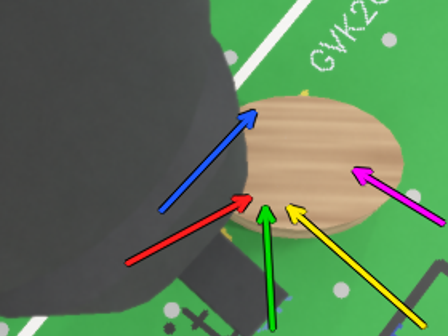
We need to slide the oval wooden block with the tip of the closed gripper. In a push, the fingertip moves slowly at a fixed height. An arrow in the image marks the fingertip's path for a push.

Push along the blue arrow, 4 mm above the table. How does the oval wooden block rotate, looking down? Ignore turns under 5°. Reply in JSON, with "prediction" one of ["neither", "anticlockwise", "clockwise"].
{"prediction": "clockwise"}
